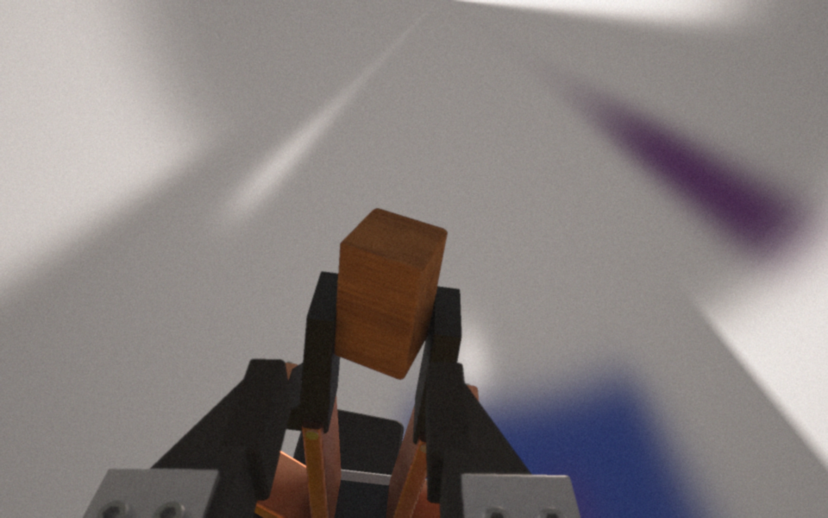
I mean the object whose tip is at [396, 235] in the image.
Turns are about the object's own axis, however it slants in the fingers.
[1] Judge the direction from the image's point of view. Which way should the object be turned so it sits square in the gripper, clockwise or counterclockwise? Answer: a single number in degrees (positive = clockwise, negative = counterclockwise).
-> -18
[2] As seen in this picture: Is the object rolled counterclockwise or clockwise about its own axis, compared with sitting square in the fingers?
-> clockwise
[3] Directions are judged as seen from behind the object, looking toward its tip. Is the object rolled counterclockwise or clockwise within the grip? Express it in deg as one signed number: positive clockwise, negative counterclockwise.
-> -18
